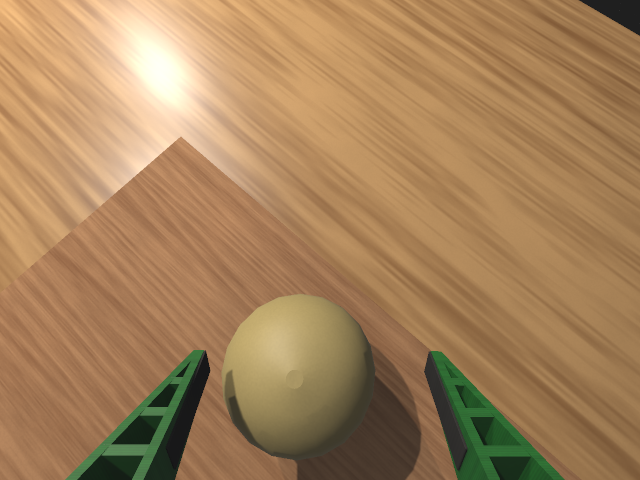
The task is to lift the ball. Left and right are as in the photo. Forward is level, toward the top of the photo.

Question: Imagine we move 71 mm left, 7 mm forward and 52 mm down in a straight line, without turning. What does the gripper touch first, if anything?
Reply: The ball
